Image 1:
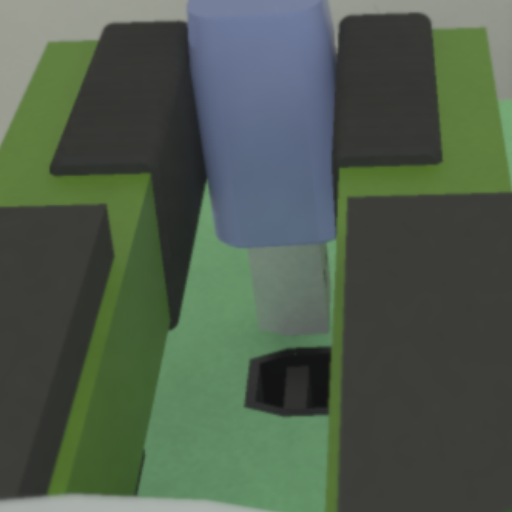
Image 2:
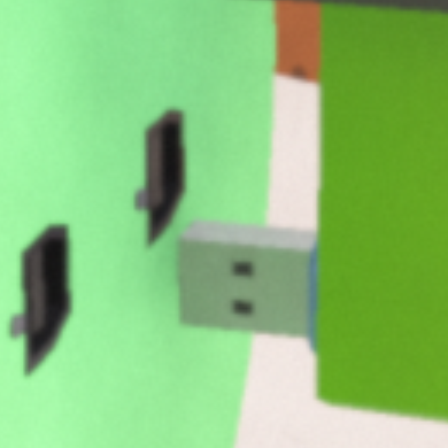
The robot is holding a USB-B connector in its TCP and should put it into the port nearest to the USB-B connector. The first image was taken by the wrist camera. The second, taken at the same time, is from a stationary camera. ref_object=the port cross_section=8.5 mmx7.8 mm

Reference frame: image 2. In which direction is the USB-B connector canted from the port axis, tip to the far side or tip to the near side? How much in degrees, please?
1° to the near side
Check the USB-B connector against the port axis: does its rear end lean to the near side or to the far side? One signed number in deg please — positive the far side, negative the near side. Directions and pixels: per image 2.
1
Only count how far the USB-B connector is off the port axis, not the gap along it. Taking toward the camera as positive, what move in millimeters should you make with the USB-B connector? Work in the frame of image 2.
3.6 mm
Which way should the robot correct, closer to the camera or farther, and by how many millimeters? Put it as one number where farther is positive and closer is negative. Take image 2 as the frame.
-3.6 mm
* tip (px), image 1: (295, 312)
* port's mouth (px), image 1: (295, 381)
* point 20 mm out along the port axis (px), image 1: (279, 214)
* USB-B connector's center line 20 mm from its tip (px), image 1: (275, 149)
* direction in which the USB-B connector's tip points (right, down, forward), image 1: [0.08, 0.86, 0.51]
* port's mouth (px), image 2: (165, 171)
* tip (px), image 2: (190, 265)
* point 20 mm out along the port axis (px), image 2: (398, 194)
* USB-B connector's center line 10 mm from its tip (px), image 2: (304, 276)
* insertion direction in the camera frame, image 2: [-0.89, -0.14, 0.43]
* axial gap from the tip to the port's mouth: 2.1 mm
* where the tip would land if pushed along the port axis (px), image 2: (167, 263)
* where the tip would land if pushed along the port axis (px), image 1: (297, 328)
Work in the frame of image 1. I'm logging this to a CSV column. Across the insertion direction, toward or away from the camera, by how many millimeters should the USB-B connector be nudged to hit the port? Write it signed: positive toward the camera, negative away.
8.5
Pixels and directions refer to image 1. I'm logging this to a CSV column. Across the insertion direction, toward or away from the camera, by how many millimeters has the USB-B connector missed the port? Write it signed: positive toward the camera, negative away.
-8.5
